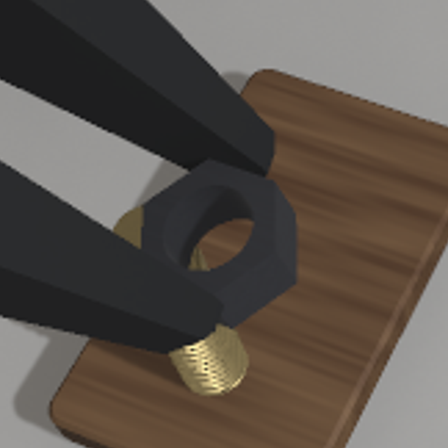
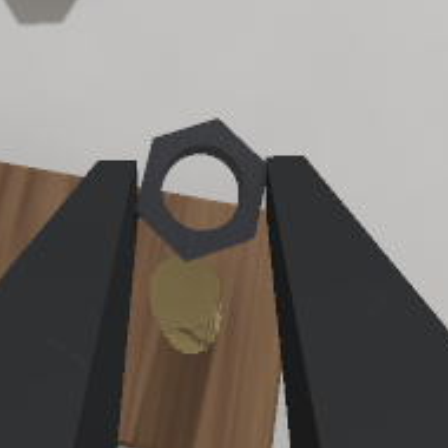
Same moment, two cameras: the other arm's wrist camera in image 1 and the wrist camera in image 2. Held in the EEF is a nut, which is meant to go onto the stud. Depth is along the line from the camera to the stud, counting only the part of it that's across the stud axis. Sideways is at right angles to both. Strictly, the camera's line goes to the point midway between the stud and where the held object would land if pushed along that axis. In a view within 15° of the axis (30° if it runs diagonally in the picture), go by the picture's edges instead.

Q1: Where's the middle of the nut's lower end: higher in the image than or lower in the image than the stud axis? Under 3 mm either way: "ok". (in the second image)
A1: Higher
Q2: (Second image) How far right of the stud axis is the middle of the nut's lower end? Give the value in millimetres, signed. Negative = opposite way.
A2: 2.2
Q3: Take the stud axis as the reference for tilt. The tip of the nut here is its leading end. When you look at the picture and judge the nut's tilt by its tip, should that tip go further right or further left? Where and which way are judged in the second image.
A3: The tip should go further right.
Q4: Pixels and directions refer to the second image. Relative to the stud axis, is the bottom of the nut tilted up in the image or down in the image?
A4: Up
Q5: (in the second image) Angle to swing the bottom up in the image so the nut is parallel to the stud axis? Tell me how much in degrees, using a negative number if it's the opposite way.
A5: -7
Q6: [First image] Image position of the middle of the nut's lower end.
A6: [233, 260]
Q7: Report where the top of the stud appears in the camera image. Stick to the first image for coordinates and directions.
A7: [148, 235]
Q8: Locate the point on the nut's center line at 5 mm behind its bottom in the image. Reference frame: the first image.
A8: [218, 241]
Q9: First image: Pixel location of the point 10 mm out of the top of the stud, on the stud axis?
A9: [126, 192]
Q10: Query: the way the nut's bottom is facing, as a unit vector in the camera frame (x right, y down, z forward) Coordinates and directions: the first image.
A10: [0.19, 0.47, 0.86]
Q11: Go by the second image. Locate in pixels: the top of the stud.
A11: [183, 288]
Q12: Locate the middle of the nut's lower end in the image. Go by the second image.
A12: [200, 193]
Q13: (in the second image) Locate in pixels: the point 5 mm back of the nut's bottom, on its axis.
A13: [201, 189]
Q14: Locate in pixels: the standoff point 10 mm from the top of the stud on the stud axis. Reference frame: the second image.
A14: [181, 276]
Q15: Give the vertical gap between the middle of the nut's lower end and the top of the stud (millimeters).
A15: 2.0 mm
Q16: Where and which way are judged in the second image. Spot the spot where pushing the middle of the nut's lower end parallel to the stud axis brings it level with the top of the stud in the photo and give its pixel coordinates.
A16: [200, 197]
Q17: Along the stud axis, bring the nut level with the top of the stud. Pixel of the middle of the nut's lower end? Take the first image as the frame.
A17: [236, 268]
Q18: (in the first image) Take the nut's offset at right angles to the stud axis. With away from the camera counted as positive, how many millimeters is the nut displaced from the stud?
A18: -9.5 mm
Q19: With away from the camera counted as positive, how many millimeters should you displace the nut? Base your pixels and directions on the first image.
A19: 9.5 mm
